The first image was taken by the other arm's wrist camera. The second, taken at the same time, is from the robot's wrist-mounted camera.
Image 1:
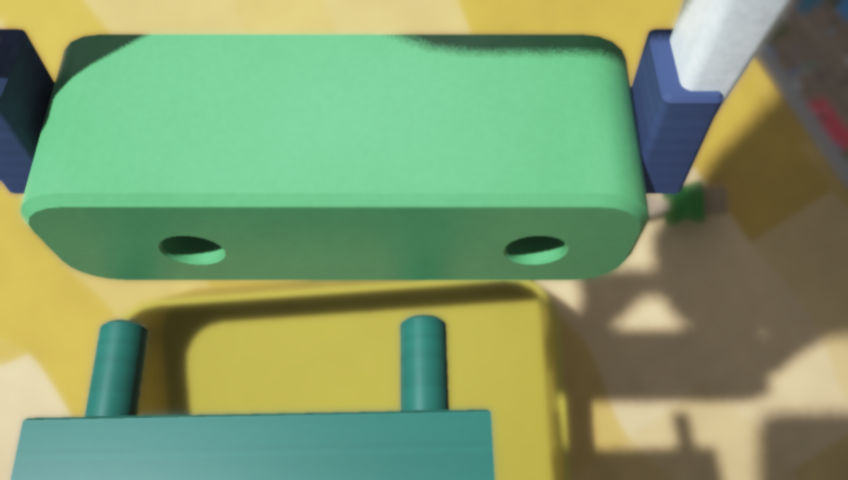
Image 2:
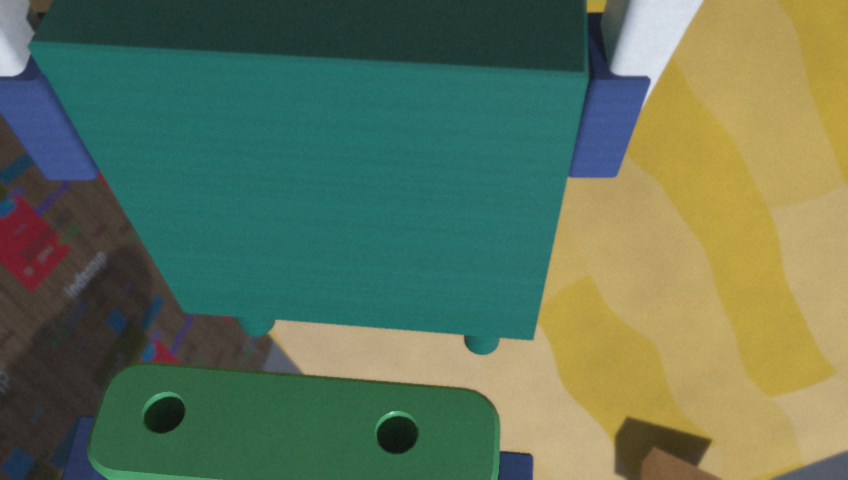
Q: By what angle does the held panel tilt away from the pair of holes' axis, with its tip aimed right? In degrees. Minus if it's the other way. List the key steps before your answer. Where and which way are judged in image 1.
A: Tip at (274, 323)
10 mm back along its center line: (269, 400)
If it were straight, that would be at (267, 399)
The difference has a component of 2.1 px right
At about 8.32 px/mm, that's 2.1 / 8.32 = 0.3 mm
Its tail end leans asin(0.3 / 10) = 2° that way, so its tip points left
So: -2
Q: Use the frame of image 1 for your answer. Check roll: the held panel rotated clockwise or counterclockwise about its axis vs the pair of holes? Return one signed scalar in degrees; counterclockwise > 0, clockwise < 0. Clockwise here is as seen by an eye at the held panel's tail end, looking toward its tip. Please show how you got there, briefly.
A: Across its tip, its midline runs from (102, 325) to (445, 320)
Matched to the pair of holes, that would run from (103, 326) to (445, 319)
So it's rolled about 1° clockwise
So: -1
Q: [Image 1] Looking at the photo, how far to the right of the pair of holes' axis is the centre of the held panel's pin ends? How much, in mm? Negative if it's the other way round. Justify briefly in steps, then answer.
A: Tip at (274, 323), pair of holes at (364, 250)
Gap along the axis ≈ 2.3 mm
Pushed straight in, it lands at (276, 306)
Its miss has a component of 82.8 px left
Scale that way ≈ 8.42 px/mm
Offset = 82.8 / 8.42 = 9.8 mm
So: -9.8
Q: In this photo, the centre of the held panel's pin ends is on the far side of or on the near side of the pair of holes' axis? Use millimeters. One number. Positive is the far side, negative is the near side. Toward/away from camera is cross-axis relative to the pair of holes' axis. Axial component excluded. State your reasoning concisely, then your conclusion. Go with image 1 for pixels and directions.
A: Image 1: tip at (274, 323), pair of holes at (364, 250)
Image 2: tip at (369, 331), pair of holes at (279, 422)
Let g be the gap along the axis, d the offset away from image 1's camera, and s the offset to the right in image 1
s ≈ -9.8 mm
In image 1 it looks 9.7 mm out along the axis: 0.9 g + 0.44 d + 0.03 s = 9.7
In image 2 it looks 19.6 mm across the axis (right is positive): 0.69 d - 0.72 s = 19.6
Solving: g = 2.2 mm, d = 18.2 mm
So: 18.2
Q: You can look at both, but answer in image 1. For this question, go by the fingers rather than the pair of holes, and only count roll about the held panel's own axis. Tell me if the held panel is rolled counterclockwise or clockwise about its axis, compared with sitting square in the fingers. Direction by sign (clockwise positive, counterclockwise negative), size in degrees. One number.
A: 6
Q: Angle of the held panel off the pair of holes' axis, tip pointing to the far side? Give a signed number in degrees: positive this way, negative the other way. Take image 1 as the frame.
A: -1
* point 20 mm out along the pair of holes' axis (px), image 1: (356, 432)
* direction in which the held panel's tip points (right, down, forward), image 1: [-0.02, -0.90, 0.43]
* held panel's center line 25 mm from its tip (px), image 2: (354, 250)
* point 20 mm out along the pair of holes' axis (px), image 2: (256, 373)
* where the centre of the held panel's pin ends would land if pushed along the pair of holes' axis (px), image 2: (369, 336)
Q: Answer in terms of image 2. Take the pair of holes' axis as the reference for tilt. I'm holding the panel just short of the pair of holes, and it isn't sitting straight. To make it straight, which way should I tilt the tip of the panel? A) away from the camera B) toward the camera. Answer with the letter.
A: A
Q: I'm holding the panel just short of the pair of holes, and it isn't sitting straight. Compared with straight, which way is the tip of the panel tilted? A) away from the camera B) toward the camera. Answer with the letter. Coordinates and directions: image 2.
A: B
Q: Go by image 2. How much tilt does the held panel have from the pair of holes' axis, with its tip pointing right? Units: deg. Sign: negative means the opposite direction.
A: 1
